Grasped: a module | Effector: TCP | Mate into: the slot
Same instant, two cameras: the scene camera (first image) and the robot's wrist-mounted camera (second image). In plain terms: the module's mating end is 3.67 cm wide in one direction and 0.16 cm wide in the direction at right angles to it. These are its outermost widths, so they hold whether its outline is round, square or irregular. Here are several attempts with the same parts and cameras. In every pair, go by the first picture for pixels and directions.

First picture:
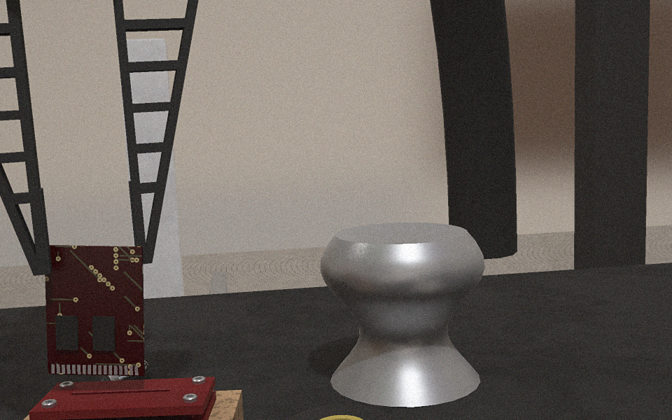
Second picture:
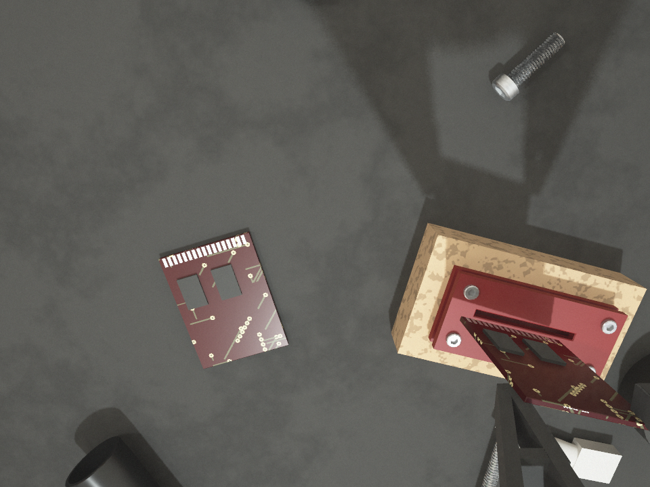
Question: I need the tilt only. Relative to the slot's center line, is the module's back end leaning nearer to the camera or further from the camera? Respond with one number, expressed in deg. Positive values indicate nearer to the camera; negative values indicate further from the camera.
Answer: 0
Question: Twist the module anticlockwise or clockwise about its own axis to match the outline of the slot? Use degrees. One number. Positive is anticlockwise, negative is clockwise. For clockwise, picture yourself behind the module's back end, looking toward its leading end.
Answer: +1
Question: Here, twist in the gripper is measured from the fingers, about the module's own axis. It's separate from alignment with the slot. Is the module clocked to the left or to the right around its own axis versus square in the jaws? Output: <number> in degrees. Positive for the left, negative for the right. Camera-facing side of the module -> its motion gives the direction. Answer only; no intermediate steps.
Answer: +16
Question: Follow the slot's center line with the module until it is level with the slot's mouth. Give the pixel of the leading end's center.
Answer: [98, 393]
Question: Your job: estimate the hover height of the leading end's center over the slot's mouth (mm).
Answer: 7.4

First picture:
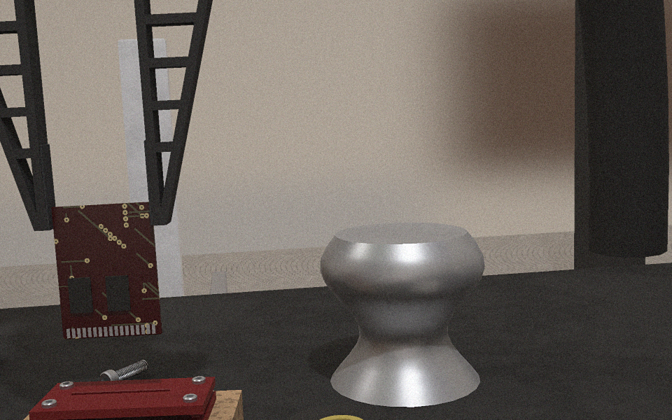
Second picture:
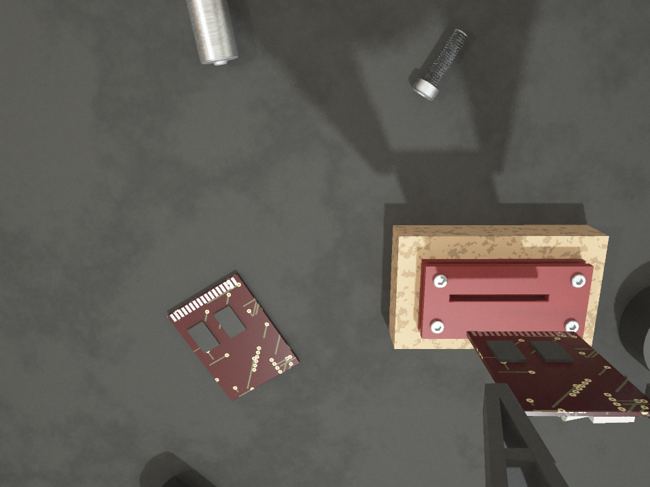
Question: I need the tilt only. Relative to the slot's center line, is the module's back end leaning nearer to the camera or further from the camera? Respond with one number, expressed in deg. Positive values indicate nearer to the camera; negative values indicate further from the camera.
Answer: -2
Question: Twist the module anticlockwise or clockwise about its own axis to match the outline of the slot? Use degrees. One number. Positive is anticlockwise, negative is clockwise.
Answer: 0
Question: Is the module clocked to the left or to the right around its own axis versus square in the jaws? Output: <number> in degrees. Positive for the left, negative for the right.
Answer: 0
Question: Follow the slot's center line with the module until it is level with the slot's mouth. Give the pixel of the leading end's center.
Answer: [117, 395]
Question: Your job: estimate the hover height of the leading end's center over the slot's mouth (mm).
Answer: 23.1

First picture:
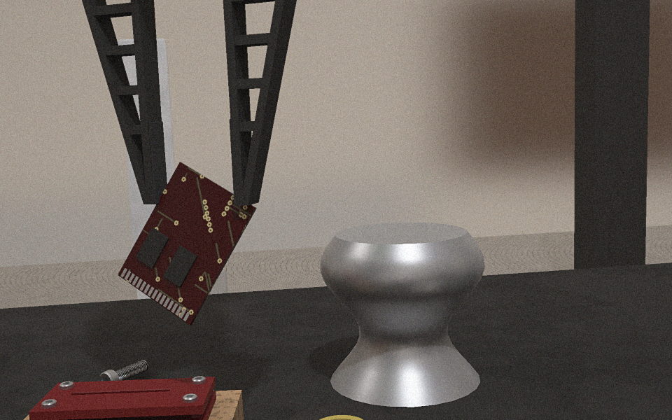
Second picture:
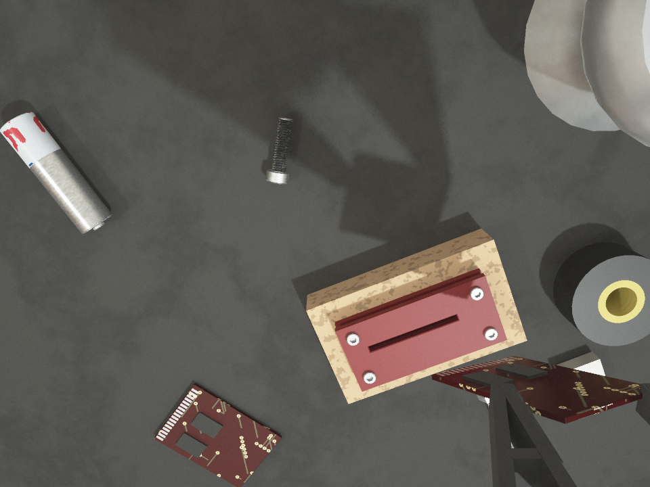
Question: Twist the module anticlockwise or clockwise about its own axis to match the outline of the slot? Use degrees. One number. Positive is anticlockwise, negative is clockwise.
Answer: +22
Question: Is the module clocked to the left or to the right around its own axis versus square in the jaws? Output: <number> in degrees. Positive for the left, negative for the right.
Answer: -4
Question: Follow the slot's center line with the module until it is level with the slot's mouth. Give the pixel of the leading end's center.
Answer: [160, 390]
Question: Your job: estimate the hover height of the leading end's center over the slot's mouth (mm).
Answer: 35.8
